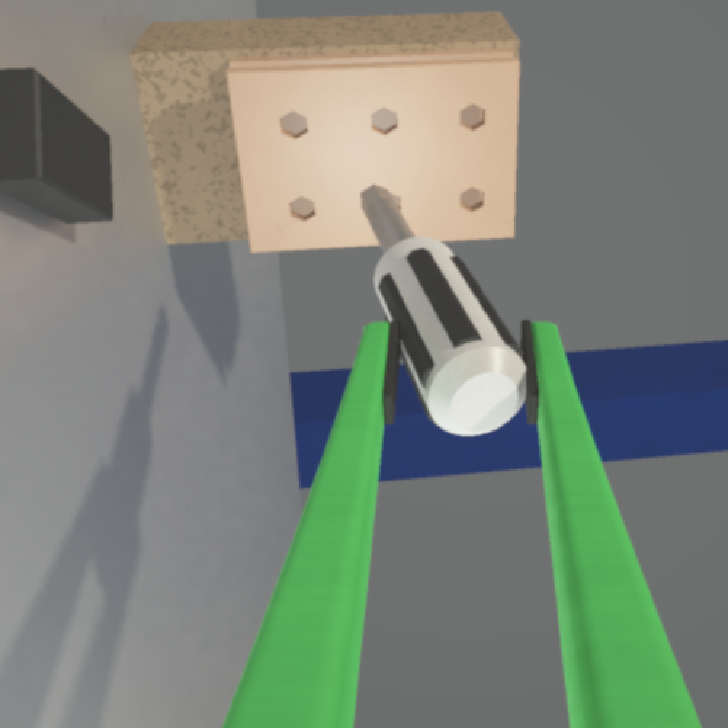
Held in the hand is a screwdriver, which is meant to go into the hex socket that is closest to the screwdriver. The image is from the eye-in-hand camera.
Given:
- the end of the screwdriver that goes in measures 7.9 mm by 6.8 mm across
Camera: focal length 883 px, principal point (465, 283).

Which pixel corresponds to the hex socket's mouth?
(384, 121)
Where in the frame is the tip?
(374, 197)
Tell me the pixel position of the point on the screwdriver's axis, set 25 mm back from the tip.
(397, 240)
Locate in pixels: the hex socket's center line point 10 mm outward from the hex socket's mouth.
(385, 134)
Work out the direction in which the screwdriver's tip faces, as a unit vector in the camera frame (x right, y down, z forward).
[-0.29, -0.46, 0.84]
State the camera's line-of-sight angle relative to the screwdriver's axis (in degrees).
25.3
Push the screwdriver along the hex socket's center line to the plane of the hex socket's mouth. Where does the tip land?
(369, 142)
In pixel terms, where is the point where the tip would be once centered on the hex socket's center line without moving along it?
(391, 174)
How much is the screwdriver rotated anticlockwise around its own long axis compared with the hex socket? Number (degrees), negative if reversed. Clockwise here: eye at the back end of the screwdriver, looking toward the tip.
0.0
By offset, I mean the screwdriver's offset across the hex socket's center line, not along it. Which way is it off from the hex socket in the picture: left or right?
Left
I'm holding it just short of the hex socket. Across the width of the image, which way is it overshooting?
To the left.
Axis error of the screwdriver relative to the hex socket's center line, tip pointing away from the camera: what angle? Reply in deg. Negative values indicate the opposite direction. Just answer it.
1.0
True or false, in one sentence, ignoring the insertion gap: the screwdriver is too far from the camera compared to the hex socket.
True, it is too far from the camera.
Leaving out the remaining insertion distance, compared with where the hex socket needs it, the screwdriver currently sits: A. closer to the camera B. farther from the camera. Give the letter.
B
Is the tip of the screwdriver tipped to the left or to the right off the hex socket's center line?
Left
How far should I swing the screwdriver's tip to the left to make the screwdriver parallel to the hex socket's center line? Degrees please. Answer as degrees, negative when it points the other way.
-9.8
